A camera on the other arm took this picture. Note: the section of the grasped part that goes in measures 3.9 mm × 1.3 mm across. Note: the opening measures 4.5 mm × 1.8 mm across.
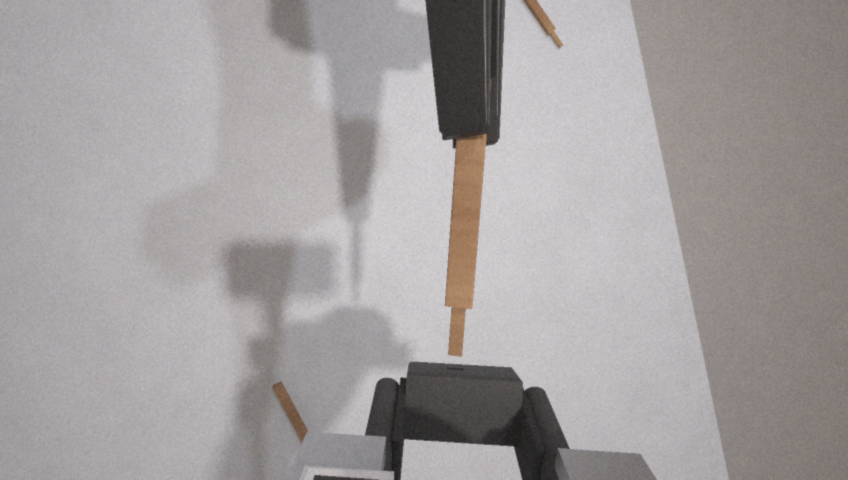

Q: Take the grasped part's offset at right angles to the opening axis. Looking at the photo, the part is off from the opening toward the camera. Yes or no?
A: No
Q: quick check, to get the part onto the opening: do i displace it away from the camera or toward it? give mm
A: toward the camera, 3.2 mm
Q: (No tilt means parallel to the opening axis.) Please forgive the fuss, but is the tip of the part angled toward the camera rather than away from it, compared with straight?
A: No
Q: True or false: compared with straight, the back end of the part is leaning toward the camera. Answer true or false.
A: true
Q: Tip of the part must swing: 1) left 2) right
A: 2
